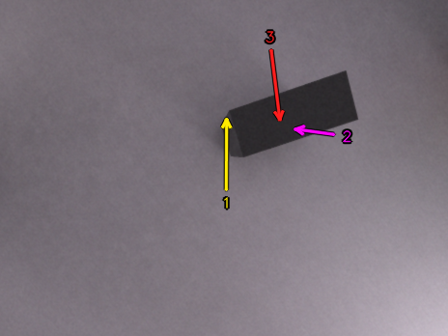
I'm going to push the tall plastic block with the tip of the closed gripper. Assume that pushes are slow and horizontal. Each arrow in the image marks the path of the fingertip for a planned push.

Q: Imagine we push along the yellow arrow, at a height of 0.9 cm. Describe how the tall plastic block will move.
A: It slides, and turns clockwise by about 40° (seen from above).
